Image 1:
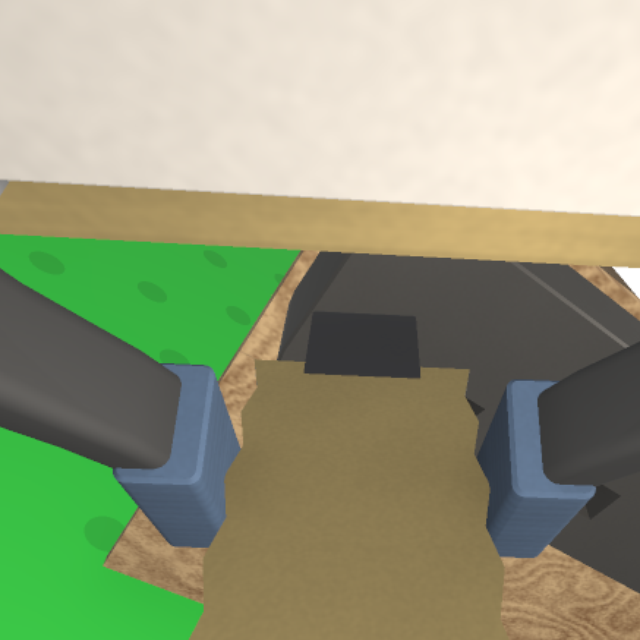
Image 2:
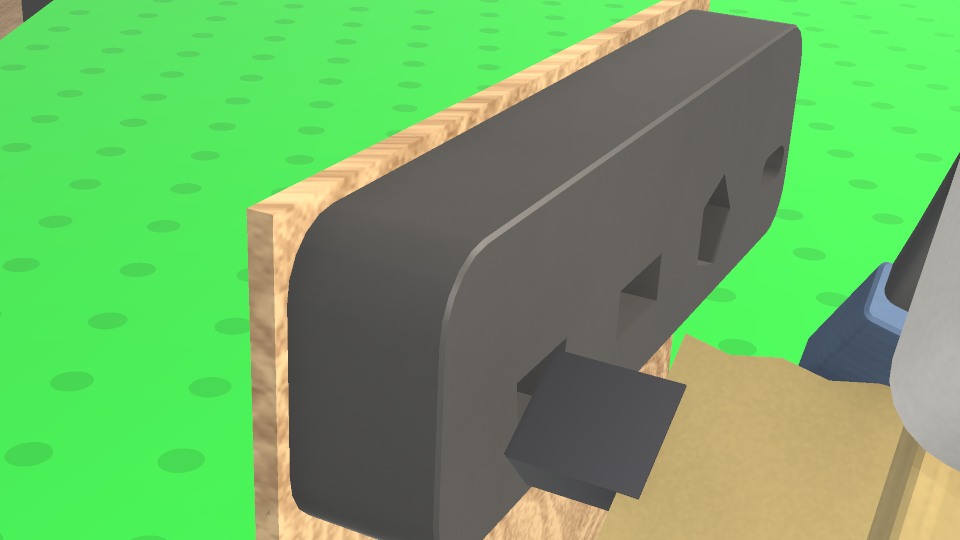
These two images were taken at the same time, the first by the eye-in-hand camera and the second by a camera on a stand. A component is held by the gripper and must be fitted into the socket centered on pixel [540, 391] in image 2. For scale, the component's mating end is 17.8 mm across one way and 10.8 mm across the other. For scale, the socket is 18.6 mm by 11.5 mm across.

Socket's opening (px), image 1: [434, 406]
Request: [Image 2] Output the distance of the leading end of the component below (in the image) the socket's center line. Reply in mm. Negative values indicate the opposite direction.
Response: 4.5
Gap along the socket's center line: 10.3 mm
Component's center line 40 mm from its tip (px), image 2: [819, 505]
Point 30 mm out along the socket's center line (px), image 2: [719, 442]
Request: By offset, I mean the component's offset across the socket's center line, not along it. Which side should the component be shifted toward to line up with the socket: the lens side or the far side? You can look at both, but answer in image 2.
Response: the far side
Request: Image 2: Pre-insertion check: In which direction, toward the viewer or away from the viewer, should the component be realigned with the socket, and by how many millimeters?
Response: Away from the viewer, 26.2 mm
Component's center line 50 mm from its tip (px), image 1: [356, 547]
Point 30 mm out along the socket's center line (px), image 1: [444, 504]
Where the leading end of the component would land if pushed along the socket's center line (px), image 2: [470, 401]
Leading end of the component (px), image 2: [535, 421]
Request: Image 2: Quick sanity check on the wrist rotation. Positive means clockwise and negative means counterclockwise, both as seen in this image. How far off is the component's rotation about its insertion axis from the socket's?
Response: -32.0°
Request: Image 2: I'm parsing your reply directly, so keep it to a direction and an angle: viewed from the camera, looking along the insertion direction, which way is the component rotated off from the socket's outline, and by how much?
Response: counterclockwise 32.0°
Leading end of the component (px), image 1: [363, 339]
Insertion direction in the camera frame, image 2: [-0.88, -0.22, 0.41]
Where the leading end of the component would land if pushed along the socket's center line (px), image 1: [364, 311]
